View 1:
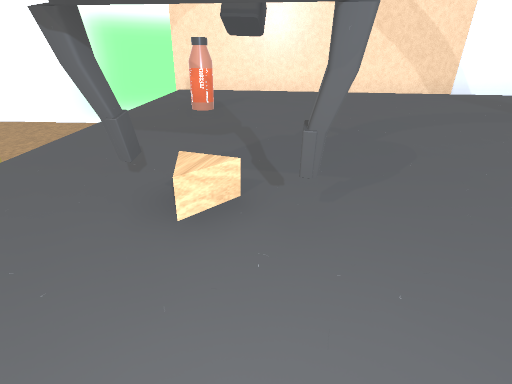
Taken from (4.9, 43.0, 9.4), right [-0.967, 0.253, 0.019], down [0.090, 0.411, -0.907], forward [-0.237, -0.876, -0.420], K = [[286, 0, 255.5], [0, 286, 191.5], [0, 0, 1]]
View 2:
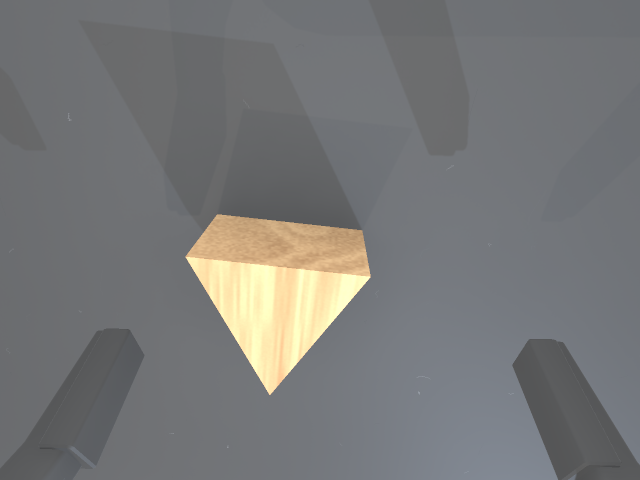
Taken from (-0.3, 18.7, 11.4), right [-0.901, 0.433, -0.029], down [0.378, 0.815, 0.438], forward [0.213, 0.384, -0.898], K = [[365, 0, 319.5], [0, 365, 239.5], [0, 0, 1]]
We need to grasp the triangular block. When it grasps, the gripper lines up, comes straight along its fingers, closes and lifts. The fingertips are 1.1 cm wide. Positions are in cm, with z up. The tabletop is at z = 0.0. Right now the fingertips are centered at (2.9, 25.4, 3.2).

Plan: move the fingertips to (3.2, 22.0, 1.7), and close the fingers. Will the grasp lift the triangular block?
Yes.

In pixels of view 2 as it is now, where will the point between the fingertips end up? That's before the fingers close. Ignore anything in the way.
(268, 232)

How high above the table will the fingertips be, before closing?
1.7 cm

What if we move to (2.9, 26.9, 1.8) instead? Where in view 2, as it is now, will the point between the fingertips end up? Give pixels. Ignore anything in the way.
(346, 349)

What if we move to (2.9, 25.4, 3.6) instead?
(326, 356)

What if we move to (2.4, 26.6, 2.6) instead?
(358, 353)

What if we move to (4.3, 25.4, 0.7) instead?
(293, 309)

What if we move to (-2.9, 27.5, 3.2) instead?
(548, 334)

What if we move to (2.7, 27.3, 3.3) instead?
(360, 391)
